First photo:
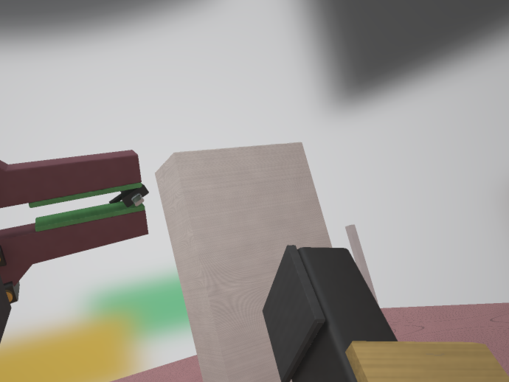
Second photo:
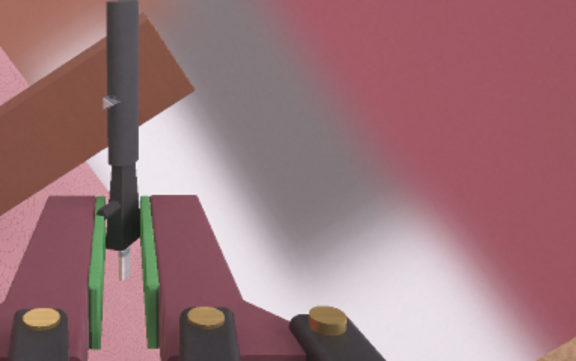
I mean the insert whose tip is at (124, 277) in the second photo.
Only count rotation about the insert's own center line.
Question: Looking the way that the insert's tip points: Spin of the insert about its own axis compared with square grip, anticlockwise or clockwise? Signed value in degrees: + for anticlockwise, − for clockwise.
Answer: -26

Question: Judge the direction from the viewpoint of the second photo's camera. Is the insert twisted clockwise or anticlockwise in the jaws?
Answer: Clockwise

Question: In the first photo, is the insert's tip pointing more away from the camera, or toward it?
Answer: Toward

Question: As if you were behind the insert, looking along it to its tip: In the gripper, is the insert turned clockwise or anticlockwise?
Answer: Clockwise
